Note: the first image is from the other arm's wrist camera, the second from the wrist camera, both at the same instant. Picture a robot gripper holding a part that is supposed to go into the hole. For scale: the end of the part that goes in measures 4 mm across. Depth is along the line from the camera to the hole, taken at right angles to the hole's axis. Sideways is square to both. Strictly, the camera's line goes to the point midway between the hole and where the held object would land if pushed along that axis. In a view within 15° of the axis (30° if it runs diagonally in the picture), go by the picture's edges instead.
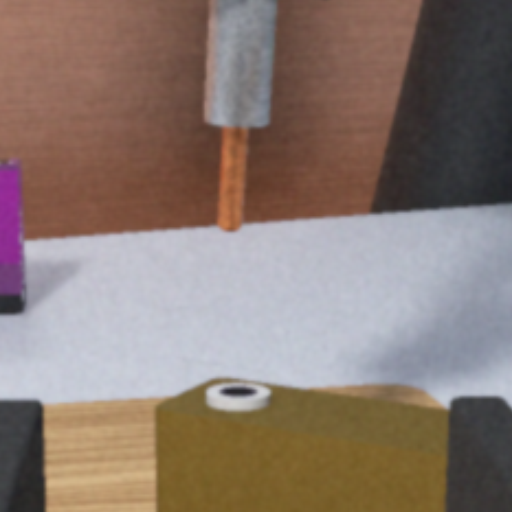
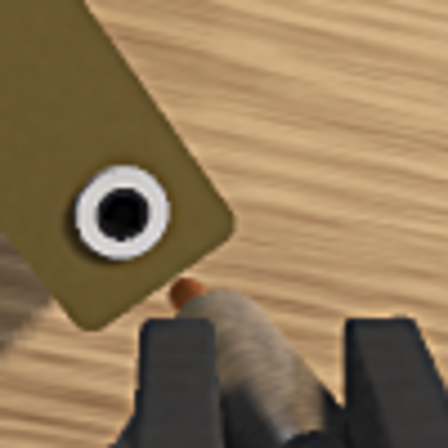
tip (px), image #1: (229, 229)
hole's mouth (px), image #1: (238, 391)
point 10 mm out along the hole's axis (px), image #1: (238, 335)
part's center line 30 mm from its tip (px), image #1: (240, 45)
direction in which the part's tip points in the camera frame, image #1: [-0.05, 0.94, 0.35]
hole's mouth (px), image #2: (122, 214)
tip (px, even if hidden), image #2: (185, 293)
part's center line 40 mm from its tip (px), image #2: (269, 412)
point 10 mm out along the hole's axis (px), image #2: (138, 241)
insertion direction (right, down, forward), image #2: [-0.21, -0.36, 0.91]
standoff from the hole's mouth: 28 mm
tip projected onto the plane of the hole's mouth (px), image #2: (137, 211)
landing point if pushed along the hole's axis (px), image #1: (229, 393)
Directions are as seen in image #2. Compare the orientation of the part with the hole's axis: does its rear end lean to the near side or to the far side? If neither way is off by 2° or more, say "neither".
near side
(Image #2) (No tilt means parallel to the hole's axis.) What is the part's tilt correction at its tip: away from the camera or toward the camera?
The tip needs 5° toward the camera.
